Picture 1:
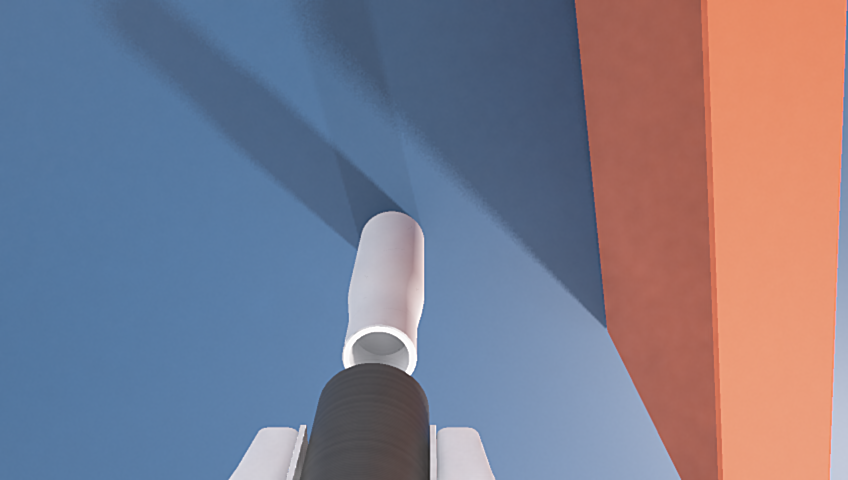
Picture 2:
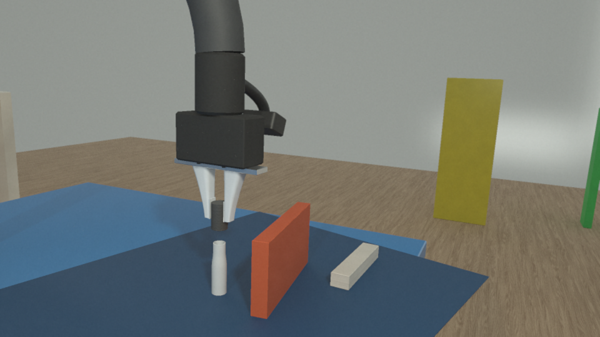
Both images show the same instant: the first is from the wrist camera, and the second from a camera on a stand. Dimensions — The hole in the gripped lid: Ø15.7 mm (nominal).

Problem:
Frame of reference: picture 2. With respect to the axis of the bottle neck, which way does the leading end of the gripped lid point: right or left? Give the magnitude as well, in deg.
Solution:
0 degrees

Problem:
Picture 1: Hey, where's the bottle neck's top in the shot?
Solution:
(379, 358)

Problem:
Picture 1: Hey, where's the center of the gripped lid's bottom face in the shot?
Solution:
(373, 409)

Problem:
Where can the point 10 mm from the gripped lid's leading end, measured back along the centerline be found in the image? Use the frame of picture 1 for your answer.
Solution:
(369, 446)

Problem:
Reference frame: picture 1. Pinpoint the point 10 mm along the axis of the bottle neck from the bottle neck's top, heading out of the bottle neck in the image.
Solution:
(376, 386)

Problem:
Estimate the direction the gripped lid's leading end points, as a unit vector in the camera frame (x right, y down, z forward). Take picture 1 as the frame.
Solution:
[0.00, -0.37, 0.93]

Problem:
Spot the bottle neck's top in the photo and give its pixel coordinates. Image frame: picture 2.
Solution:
(219, 242)

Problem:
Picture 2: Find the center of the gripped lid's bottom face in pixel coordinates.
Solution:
(219, 228)

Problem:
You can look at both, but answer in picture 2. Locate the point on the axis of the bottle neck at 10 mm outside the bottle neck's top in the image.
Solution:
(219, 234)

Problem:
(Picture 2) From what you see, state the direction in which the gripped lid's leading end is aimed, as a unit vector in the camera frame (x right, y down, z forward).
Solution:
[-0.04, 0.98, 0.20]

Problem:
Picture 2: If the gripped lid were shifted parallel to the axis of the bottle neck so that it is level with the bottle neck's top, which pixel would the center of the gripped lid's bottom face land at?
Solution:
(219, 242)

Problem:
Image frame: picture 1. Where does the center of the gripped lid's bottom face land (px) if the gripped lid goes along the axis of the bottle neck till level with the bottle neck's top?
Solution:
(379, 357)
